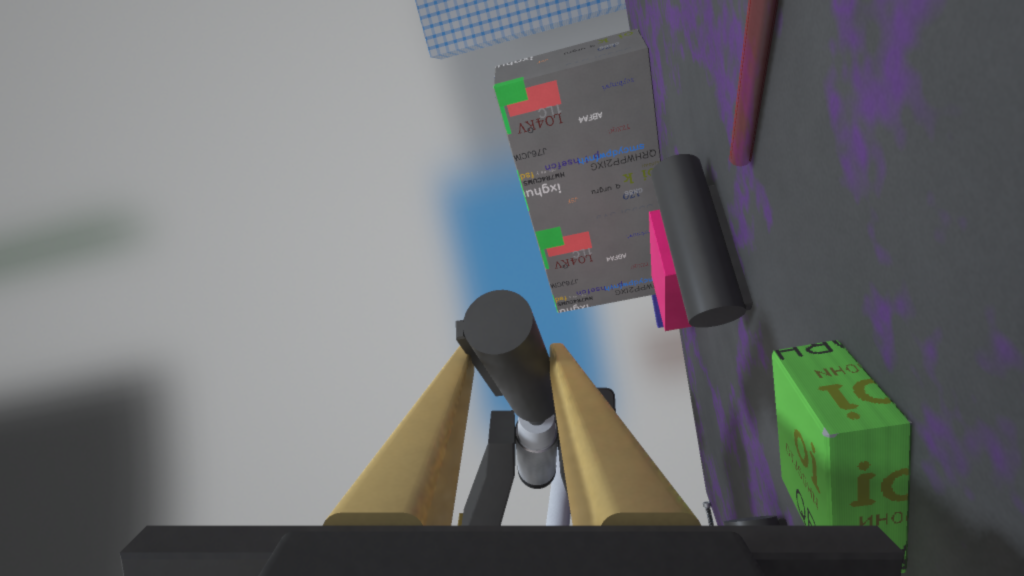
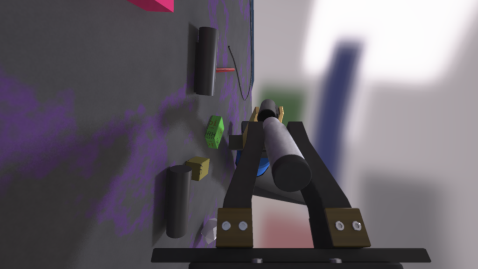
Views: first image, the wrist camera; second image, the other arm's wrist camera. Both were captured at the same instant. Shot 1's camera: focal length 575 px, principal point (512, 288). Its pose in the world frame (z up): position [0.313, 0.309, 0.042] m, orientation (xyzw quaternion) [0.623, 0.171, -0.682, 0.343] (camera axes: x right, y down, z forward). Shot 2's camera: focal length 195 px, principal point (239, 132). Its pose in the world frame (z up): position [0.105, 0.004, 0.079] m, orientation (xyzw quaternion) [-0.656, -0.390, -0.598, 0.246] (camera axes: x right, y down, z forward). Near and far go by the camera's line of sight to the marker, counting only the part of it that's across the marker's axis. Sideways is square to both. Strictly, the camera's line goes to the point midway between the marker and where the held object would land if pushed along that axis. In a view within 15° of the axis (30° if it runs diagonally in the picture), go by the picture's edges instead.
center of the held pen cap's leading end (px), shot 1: (535, 396)
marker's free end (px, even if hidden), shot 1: (536, 405)
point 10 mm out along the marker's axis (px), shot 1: (536, 394)
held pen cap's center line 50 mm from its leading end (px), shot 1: (503, 333)
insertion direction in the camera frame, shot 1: [0.04, 0.57, 0.82]
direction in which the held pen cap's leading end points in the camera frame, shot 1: [0.20, 0.48, 0.85]
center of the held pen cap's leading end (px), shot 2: (266, 118)
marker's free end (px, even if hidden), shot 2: (269, 120)
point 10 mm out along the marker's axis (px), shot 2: (267, 116)
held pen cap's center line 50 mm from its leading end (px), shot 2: (267, 107)
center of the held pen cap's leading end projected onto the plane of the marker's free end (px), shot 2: (269, 125)
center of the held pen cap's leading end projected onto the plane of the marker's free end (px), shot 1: (535, 417)
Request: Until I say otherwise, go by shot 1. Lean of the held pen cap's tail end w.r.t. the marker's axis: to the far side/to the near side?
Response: near side
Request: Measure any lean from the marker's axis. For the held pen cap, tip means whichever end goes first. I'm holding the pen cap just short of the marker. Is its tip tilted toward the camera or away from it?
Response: Away from the camera.
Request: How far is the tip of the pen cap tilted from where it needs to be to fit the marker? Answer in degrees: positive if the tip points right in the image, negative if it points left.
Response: +9°
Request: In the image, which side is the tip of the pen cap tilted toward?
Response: Right
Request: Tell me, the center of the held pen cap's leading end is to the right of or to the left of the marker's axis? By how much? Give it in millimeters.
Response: left, 0.2 mm
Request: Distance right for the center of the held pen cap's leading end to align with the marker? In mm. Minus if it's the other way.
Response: +0.2
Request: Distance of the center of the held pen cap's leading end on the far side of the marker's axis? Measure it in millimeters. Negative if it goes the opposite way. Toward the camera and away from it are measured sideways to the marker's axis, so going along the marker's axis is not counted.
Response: -4.3
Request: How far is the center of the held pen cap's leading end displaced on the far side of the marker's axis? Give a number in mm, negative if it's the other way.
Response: -4.3
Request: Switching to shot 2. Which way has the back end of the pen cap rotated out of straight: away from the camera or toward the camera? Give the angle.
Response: Away from the camera, 9°
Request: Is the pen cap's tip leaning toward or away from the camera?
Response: It's leaning toward the camera.
